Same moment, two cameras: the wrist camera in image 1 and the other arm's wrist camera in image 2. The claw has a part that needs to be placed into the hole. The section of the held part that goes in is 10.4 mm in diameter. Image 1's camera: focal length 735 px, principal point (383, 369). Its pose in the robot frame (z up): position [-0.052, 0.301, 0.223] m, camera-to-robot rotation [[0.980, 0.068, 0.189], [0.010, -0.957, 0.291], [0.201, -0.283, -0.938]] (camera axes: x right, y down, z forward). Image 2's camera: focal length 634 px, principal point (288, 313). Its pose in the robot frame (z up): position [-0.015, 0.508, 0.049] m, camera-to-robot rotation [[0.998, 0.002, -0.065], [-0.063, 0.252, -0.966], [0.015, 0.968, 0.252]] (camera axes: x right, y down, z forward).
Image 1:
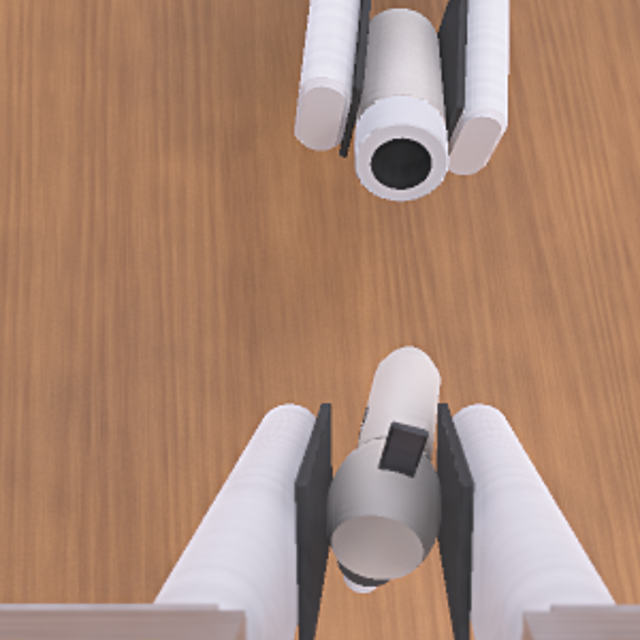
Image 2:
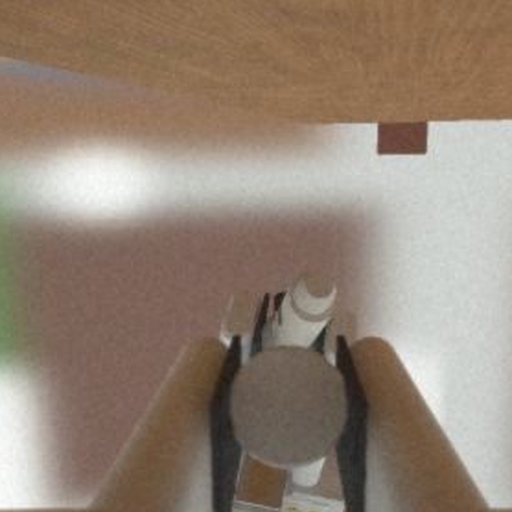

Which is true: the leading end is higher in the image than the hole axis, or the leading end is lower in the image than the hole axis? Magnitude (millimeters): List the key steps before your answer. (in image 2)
Leading end at (319, 285), hole at (288, 398)
Gap along the axis ≈ 24.8 mm
Pushed straight in, it lands at (324, 268)
Its miss has a component of 130.9 px toward the top of the picture
Scale that way ≈ 4.55 px/mm
Offset = 130.9 / 4.55 = 28.8 mm
=> 28.8 mm higher
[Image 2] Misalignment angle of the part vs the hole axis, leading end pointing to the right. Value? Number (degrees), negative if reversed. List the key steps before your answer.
Leading end at (319, 285)
30 mm back along its center line: (296, 325)
If it were straight, that would be at (314, 300)
The difference has a component of 18.0 px to the left
At about 3.27 px/mm, that's 18.0 / 3.27 = 5.5 mm
Its rear end leans asin(5.5 / 30) = 11° that way, so its leading end points to the right
=> 11
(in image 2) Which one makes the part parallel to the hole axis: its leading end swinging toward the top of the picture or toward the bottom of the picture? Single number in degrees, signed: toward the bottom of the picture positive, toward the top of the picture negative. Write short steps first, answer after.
Leading end at (319, 285)
30 mm back along its center line: (296, 325)
If it were straight, that would be at (314, 300)
The difference has a component of 25.8 px toward the bottom of the picture
At about 3.25 px/mm, that's 25.8 / 3.25 = 7.9 mm
Its rear end leans asin(7.9 / 30) = 15° that way, so its leading end points toward the top of the picture
=> 15
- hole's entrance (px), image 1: (401, 164)
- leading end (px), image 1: (410, 362)
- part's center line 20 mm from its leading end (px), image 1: (399, 423)
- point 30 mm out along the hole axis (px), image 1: (403, 275)
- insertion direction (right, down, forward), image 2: [0.00, -0.11, -0.99]
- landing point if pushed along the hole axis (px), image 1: (407, 275)
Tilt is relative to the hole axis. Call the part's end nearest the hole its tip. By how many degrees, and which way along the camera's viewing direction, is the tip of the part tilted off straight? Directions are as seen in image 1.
18° away from the camera
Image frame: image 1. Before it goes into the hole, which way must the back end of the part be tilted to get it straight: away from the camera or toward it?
The back end must be tilted 18° away from the camera.
